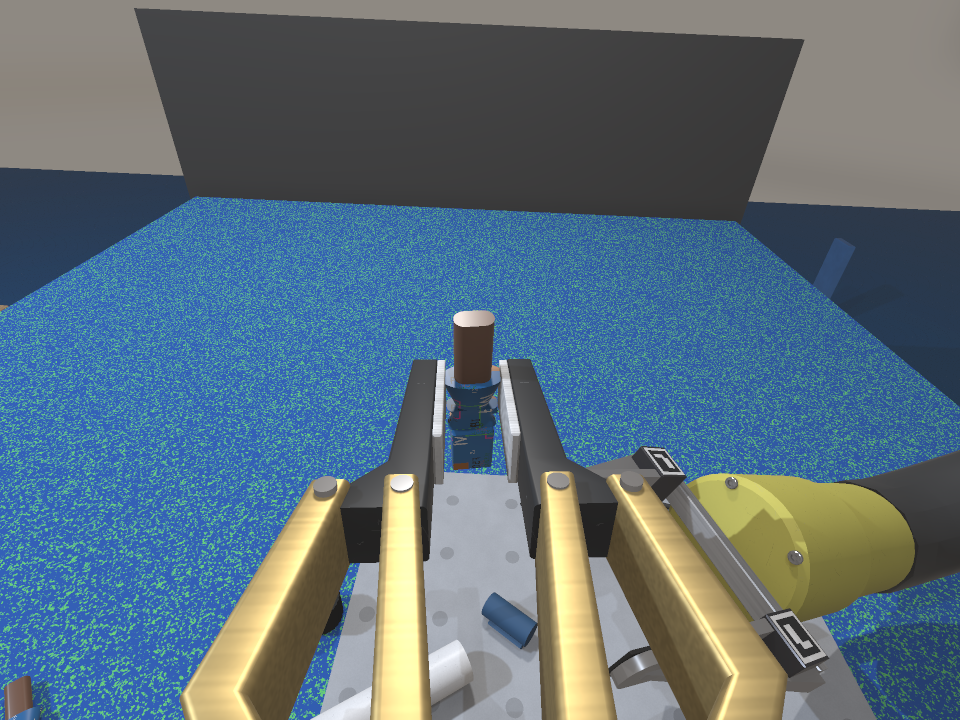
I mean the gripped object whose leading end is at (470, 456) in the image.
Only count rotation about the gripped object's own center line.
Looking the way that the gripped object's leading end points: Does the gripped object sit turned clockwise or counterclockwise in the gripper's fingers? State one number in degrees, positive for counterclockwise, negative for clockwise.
5
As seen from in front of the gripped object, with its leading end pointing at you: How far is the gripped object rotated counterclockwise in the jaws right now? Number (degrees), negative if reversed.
-5
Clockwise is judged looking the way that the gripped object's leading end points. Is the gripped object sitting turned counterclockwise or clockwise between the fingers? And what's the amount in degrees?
5° counterclockwise
